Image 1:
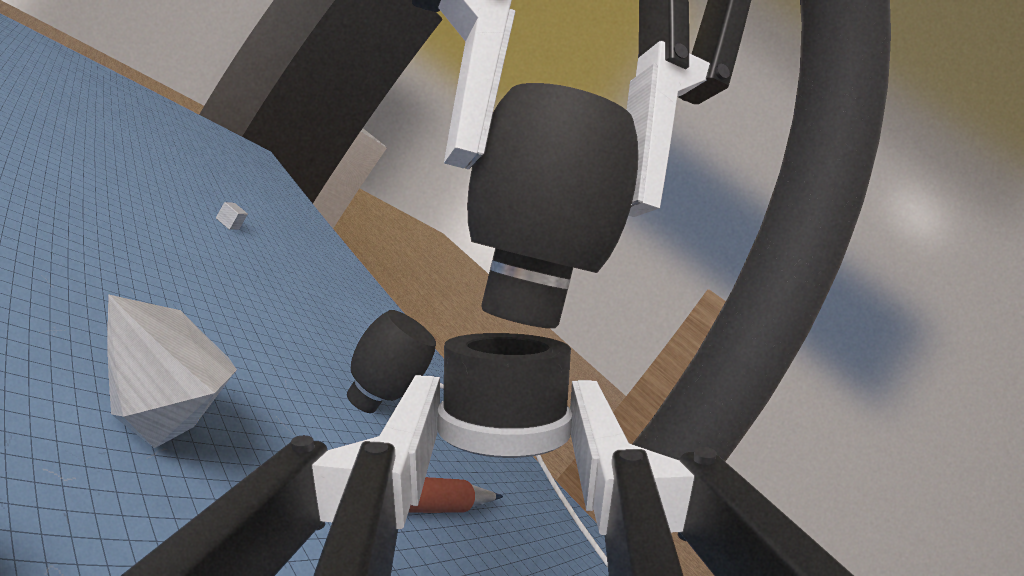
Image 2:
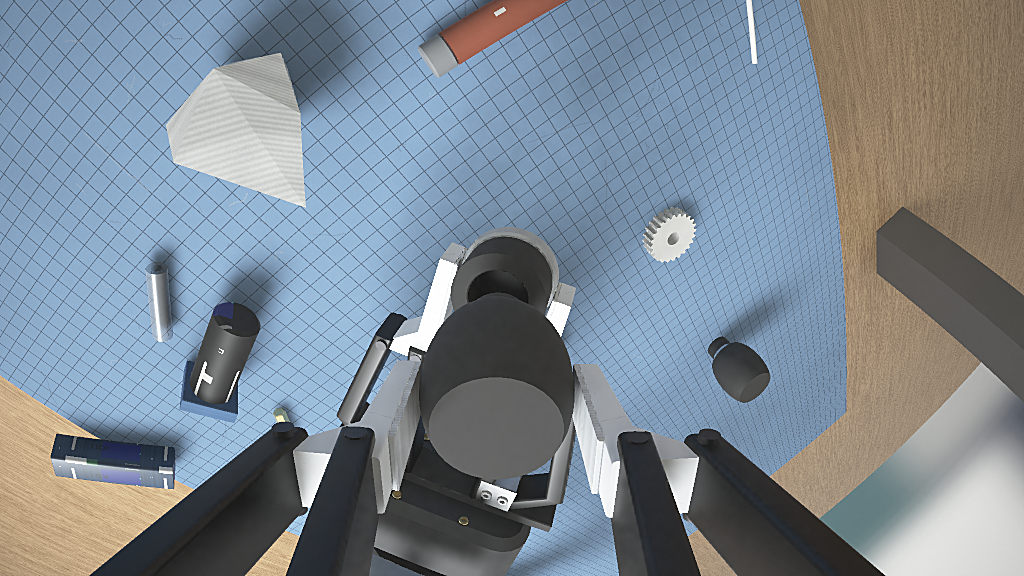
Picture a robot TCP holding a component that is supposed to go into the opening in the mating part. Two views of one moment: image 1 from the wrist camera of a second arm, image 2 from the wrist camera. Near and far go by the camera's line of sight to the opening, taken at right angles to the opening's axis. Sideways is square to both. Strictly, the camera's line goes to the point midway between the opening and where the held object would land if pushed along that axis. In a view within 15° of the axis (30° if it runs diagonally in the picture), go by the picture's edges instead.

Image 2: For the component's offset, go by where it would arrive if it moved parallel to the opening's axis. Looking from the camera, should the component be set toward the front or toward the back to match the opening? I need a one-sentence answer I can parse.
It should be set toward the front.
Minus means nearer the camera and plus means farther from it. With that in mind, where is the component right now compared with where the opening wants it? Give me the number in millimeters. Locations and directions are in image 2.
+2.3 mm
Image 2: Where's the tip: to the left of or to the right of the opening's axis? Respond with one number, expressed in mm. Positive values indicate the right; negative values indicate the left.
2.9
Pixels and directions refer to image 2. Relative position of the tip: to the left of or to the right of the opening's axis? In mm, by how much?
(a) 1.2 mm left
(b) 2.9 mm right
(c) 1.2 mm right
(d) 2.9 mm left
b
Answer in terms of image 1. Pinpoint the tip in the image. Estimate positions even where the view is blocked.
[519, 318]
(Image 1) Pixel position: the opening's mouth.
[507, 345]
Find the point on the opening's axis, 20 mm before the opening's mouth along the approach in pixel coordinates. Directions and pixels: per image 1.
[510, 267]
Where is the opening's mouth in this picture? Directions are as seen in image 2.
[497, 299]
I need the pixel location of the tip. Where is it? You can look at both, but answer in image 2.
[498, 319]
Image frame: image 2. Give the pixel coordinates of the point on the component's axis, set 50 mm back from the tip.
[496, 418]
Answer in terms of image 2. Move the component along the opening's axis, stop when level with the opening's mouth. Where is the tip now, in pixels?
[502, 308]
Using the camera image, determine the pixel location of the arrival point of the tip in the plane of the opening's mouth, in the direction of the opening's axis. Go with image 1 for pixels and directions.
[518, 347]
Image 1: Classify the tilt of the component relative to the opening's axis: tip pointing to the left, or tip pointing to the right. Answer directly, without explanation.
Left
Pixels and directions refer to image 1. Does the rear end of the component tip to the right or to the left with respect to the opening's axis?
Right
